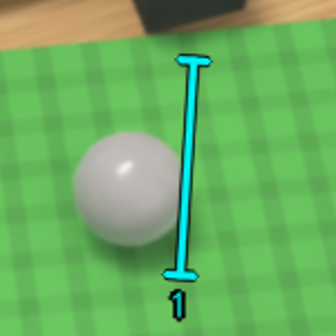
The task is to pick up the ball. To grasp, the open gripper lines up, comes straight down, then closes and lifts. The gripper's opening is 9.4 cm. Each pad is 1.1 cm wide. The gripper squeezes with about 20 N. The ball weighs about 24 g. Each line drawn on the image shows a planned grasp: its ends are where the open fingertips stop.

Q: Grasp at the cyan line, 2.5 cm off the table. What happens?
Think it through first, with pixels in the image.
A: Open fingertips: (180, 275) and (193, 60)
Way in: clear.
The fingers overlap it by 1.1 cm from their tips.
They only catch its edge, so the first finger pushes it aside.
Answer: A finger catches its edge, and pushes it aside.
